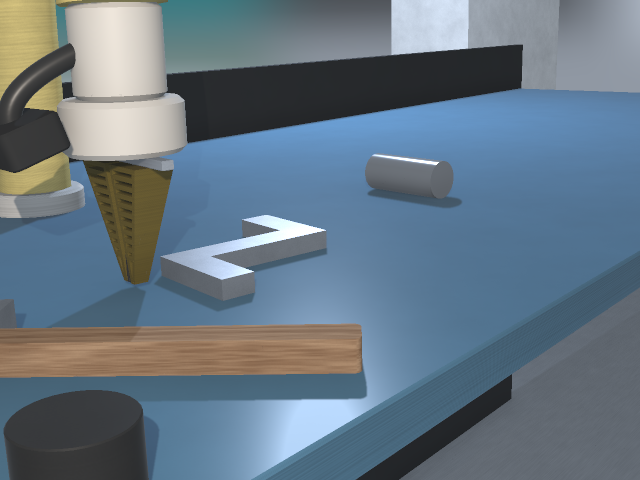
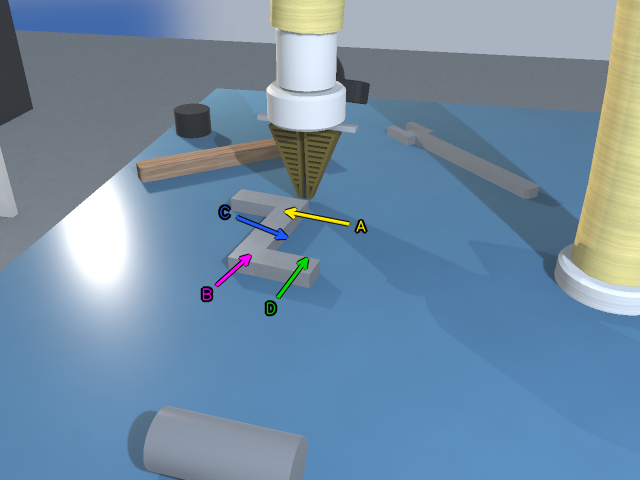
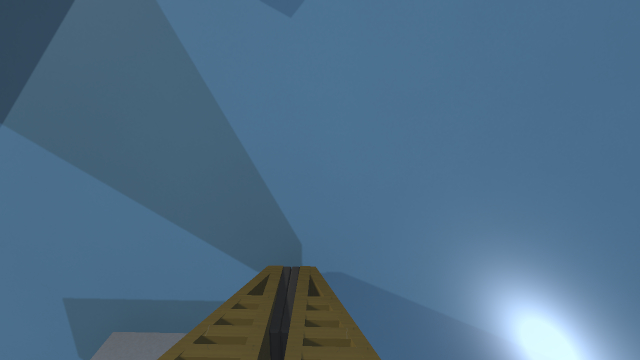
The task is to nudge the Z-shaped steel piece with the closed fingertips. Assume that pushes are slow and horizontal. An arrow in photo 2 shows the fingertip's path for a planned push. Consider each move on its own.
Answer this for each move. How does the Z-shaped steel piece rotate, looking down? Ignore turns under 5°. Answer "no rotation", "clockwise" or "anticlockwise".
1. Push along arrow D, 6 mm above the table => anticlockwise
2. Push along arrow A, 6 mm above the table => anticlockwise
